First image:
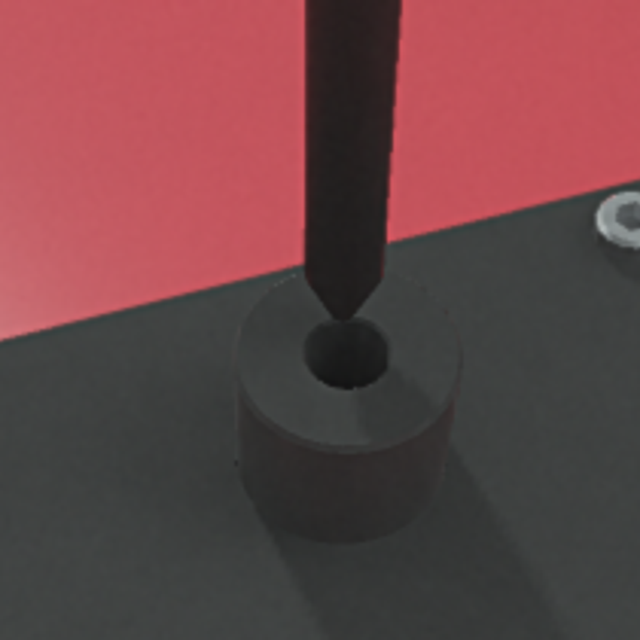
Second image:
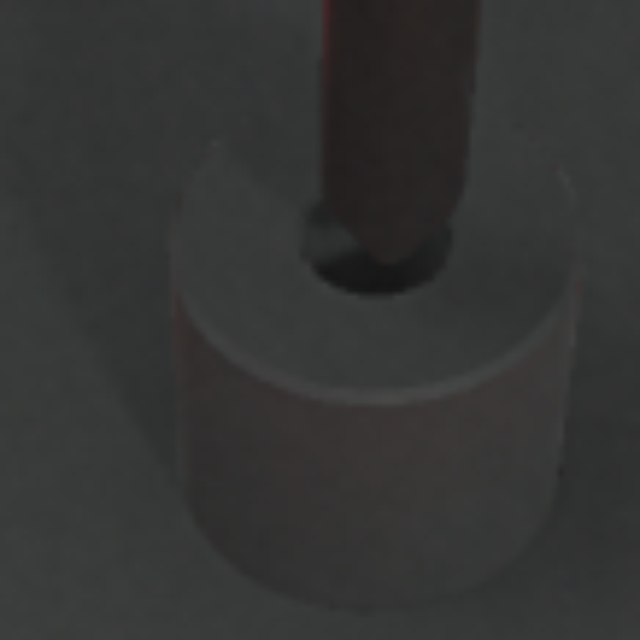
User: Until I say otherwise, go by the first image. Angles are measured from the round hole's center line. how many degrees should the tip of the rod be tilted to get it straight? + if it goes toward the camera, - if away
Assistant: -7.9°
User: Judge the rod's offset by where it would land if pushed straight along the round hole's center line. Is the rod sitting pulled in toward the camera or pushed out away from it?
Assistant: Pushed out away from the camera, 2.3 mm.
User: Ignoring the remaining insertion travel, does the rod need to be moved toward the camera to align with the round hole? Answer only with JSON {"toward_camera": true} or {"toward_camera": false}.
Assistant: {"toward_camera": true}
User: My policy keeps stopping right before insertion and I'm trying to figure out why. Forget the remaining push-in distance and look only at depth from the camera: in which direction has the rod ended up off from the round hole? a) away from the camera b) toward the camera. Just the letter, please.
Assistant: a
